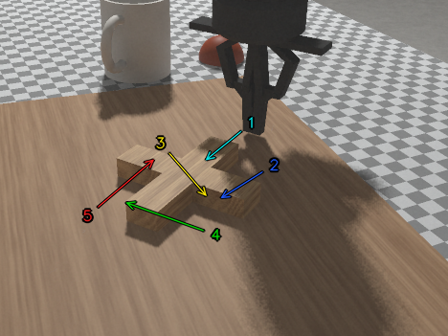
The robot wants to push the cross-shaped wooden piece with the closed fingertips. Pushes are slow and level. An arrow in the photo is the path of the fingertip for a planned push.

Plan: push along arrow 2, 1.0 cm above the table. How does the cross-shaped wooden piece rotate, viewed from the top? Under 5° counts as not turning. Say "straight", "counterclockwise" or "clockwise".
clockwise
